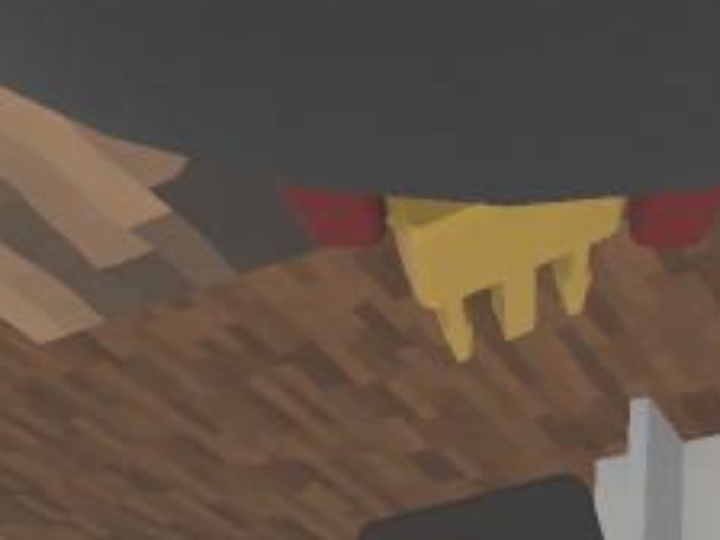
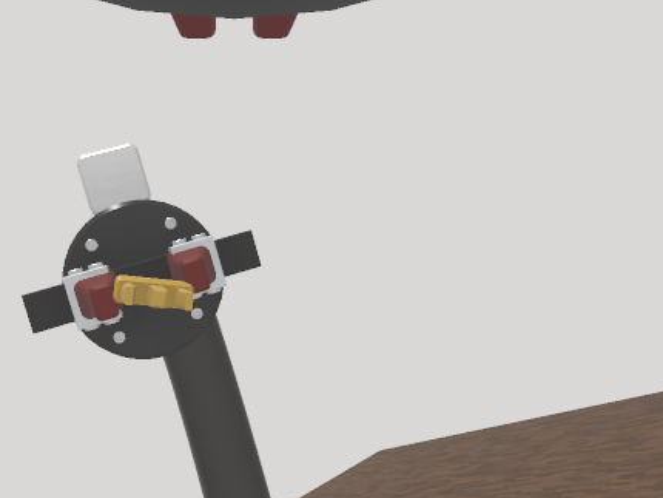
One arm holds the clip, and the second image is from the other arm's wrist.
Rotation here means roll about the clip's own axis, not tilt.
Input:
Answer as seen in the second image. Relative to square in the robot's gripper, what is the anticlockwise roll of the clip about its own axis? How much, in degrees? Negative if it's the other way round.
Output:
-22
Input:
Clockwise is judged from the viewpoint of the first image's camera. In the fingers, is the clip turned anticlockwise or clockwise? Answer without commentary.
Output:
Anticlockwise
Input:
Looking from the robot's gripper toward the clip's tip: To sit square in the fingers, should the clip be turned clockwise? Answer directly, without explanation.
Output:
Yes
